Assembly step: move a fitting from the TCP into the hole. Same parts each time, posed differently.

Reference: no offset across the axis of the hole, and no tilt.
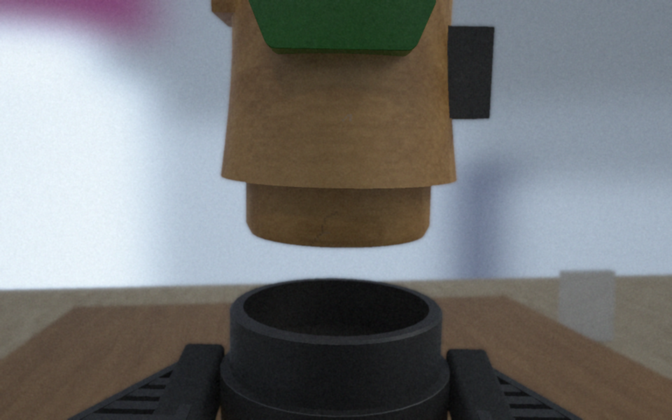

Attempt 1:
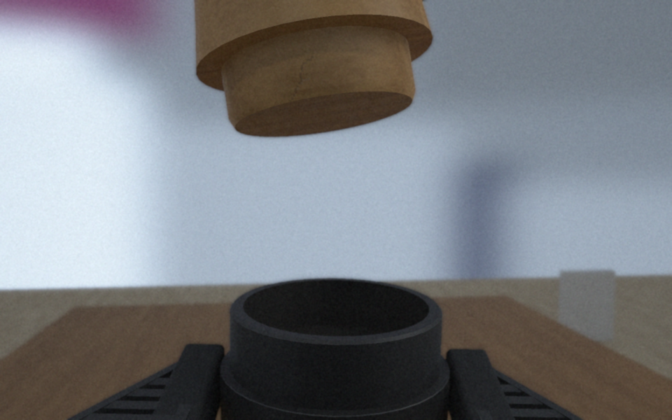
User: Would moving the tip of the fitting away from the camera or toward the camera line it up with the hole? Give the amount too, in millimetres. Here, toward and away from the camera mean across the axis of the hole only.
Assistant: Away, 1 mm
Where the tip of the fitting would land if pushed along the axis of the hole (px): (321,304)
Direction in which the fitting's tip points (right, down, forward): [0.15, 0.99, -0.05]

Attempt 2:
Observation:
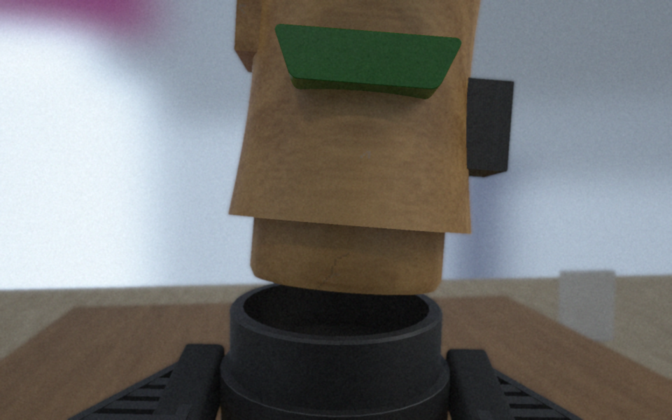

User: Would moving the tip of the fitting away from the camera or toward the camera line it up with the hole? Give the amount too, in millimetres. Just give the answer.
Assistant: Away, 5 mm
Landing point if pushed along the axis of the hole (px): (343,314)
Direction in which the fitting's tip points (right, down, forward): [-0.08, 1.00, -0.01]

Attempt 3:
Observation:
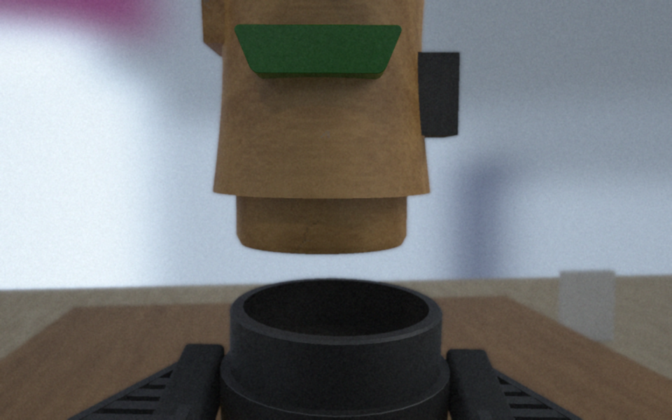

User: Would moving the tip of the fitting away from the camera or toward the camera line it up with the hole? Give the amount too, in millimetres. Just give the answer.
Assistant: Toward, 6 mm
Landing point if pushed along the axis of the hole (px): (321,292)
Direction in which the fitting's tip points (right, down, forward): [0.00, 1.00, 0.09]

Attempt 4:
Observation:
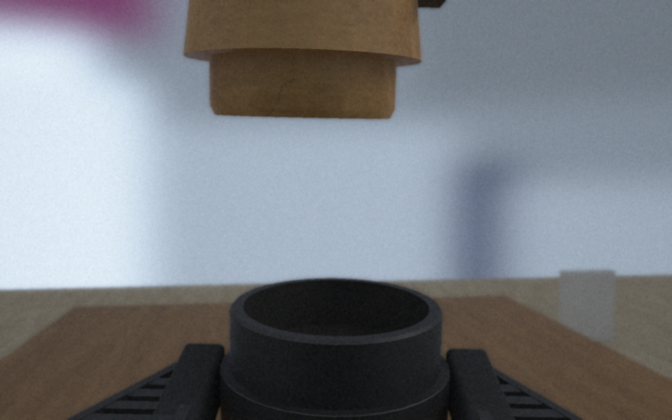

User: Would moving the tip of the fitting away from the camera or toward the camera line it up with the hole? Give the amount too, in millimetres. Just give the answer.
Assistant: Toward, 2 mm
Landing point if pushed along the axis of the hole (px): (301,299)
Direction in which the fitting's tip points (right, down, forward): [-0.02, 0.99, 0.17]

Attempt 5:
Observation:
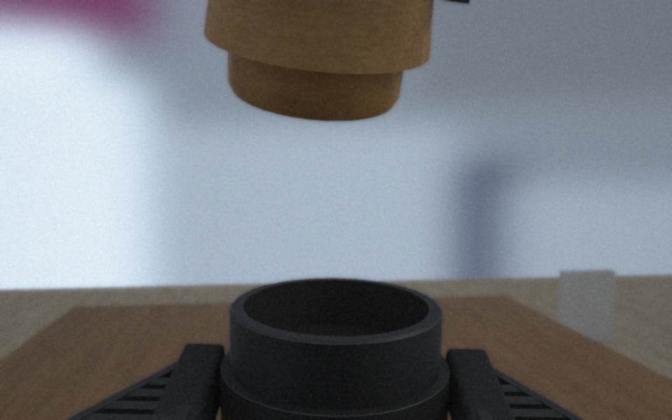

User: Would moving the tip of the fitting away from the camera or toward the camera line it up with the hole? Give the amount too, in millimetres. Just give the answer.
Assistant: Toward, 9 mm
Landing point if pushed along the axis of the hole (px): (311,287)
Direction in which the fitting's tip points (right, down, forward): [-0.11, 0.87, 0.48]

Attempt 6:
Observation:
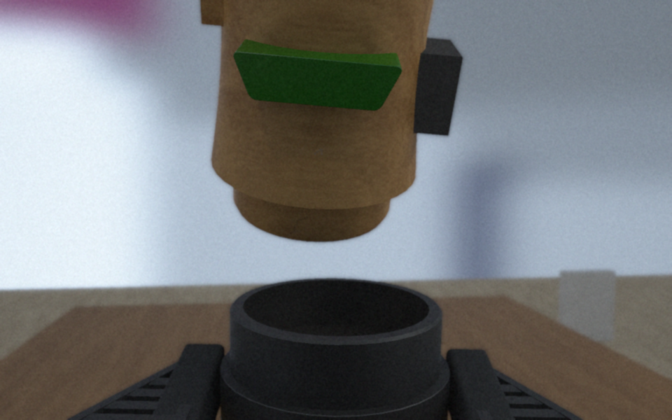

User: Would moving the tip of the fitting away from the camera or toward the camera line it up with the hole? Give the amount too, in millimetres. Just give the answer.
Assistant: Toward, 16 mm
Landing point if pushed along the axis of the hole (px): (310,277)
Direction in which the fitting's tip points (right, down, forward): [-0.09, 0.88, 0.46]

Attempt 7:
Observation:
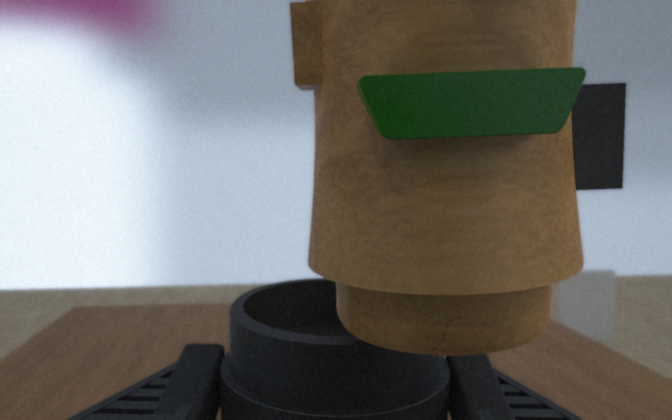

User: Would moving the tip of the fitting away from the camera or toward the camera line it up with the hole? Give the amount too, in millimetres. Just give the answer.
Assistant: Away, 11 mm
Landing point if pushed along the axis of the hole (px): (440,333)
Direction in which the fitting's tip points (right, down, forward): [0.04, 0.99, 0.15]
